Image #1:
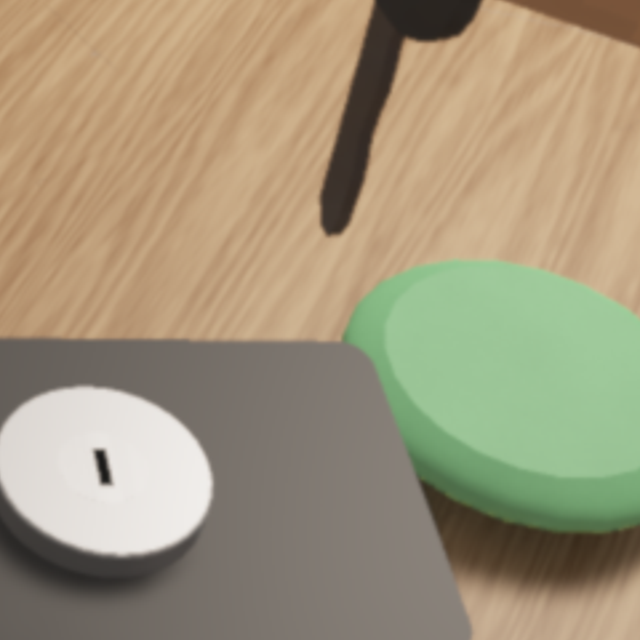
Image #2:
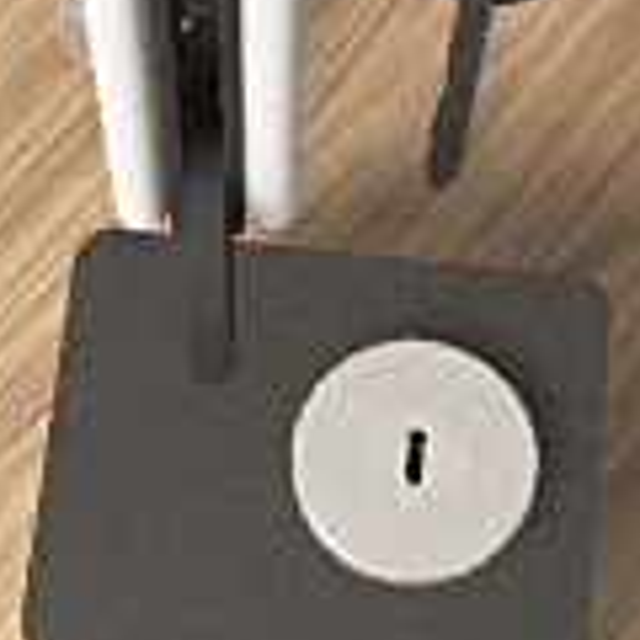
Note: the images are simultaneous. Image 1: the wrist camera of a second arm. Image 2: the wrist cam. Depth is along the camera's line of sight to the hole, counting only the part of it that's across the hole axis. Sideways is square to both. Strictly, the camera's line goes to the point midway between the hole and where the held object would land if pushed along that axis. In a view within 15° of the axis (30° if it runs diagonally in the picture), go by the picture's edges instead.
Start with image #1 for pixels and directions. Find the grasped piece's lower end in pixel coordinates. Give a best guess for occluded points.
(330, 231)
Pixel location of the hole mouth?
(102, 467)
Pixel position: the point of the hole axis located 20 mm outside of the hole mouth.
(126, 367)
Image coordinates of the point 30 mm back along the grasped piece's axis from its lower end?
(386, 37)
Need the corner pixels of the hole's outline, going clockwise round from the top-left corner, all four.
(91, 448), (106, 448), (114, 486), (99, 486)
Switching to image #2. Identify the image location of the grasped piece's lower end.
(227, 346)
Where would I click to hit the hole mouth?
(415, 457)
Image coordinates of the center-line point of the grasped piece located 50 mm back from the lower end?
(210, 191)
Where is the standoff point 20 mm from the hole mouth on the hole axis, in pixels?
(425, 420)
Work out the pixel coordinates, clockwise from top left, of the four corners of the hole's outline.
(409, 429), (426, 431), (421, 485), (404, 483)
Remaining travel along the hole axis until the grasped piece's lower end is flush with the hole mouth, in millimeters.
44.5 mm
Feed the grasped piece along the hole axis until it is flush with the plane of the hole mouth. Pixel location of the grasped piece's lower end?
(239, 441)
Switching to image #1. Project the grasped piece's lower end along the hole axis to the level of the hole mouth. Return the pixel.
(257, 465)
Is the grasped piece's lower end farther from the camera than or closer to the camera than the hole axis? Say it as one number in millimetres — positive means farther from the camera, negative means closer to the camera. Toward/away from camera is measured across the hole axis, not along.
8.8
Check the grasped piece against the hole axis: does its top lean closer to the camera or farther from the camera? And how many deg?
Farther, 1°
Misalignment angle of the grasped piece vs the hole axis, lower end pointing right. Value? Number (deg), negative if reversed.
1
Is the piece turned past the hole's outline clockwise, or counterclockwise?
counterclockwise
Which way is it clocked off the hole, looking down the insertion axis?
Counterclockwise
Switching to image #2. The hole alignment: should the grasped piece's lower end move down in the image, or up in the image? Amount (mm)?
Down, 2.0 mm
